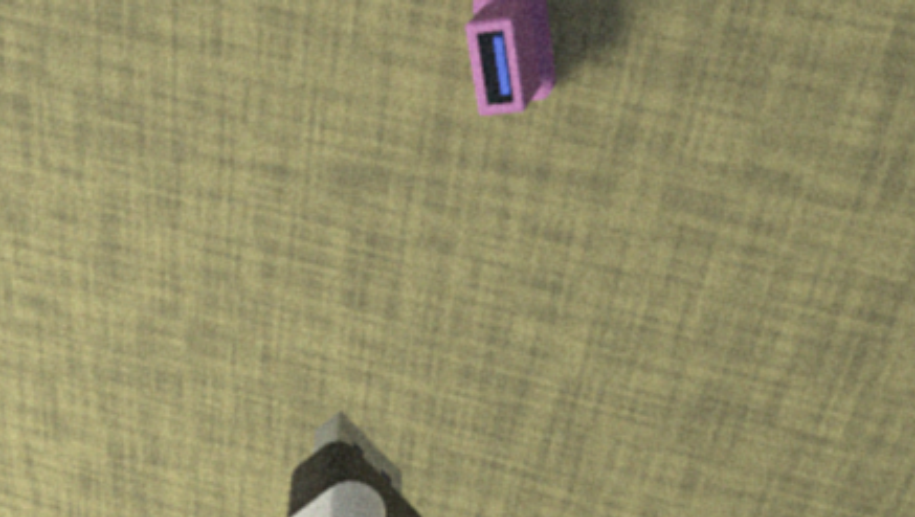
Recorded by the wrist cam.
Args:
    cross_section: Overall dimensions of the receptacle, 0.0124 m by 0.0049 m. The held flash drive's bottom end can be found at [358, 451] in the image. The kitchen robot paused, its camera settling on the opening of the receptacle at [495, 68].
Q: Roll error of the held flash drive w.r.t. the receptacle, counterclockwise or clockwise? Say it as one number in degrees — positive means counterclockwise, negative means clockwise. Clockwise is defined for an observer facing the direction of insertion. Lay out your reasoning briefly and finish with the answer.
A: Across its tip, its midline runs from [345, 461] to [372, 441]
Matched to the receptacle, that would run from [341, 454] to [376, 448]
So it's rolled about 30° counterclockwise
Answer: 30
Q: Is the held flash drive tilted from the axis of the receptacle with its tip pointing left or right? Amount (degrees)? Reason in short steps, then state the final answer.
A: Tip at [358, 451]
10 mm back along its center line: [358, 491]
If it were straight, that would be at [332, 495]
The difference has a component of 24.9 px right
At about 7.98 px/mm, that's 24.9 / 7.98 = 3.1 mm
Its back end leans asin(3.1 / 10) = 18° that way, so its tip points left
Answer: Left, 18°
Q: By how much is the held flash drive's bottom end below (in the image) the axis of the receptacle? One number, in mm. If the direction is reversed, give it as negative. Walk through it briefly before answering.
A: Tip at [358, 451], receptacle at [495, 68]
Gap along the axis ≈ 86.6 mm
Pushed straight in, it lands at [513, 195]
Its miss has a component of 124.4 px toward the bottom of the picture
Scale that way ≈ 5.6 px/mm
Offset = 124.4 / 5.6 = 22.2 mm
Answer: 22.2
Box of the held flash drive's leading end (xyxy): [313, 409, 402, 492]
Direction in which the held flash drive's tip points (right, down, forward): [0.00, -0.50, 0.86]
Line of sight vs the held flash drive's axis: 28°
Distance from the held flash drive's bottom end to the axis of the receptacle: 22.7 mm
